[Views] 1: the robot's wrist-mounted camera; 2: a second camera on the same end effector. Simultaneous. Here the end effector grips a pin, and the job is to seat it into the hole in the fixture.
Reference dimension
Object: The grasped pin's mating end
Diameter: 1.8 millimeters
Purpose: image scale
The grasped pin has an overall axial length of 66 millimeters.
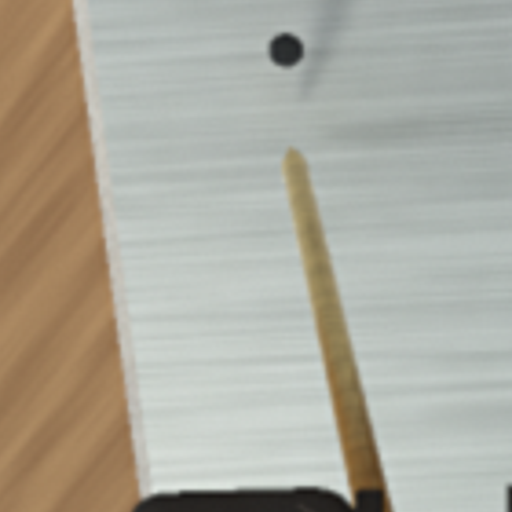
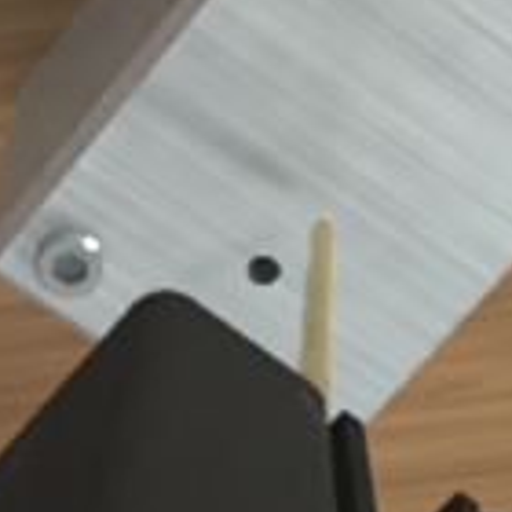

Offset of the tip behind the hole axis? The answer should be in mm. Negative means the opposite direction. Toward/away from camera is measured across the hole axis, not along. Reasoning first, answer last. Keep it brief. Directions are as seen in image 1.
Image 1: tip at [290, 147], hole at [286, 50]
Image 2: tip at [323, 218], hole at [263, 270]
Let g be the gap along the axis, d the offset away from image 1's camera, and s the offset to the right in image 1
s ≈ 1.5 mm
In image 1 it looks 6.5 mm out along the axis: 0.36 g + 0.93 d - 0.02 s = 6.5
In image 2 it looks -3.4 mm out along the axis: 0.52 g - 0.49 d - 0.7 s = -3.4
Solving: g = 1.5 mm, d = 6.4 mm
Answer: +6.4

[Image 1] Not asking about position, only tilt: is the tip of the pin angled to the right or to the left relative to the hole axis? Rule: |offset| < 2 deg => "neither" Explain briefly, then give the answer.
Tip at [290, 147]
30 mm back along its center line: [350, 411]
If it were straight, that would be at [251, 391]
The difference has a component of 102.1 px to the right
At about 19.66 px/mm, that's 102.1 / 19.66 = 5.2 mm
Its rear end leans asin(5.2 / 30) = 10° that way, so its tip points to the left
Answer: Left

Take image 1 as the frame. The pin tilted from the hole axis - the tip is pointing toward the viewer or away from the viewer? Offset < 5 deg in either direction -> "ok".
ok

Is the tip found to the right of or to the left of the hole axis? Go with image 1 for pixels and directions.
Right

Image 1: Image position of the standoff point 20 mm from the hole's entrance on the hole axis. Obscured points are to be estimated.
[261, 173]

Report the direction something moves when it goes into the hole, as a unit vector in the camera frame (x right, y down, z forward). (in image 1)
[0.03, -0.27, 0.96]

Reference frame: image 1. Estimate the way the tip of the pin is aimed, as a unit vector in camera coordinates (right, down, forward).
[-0.14, -0.31, 0.94]

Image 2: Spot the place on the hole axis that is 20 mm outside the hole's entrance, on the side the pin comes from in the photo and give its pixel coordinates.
[274, 447]

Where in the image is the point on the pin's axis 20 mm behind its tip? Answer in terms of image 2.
[315, 342]

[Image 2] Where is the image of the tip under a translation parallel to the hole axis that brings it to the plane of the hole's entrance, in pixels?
[322, 207]

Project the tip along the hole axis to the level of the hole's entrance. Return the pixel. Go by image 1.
[291, 138]

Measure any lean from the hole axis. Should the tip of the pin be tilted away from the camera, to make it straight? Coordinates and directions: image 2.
No

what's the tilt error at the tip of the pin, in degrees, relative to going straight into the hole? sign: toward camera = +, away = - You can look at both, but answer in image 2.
-9°
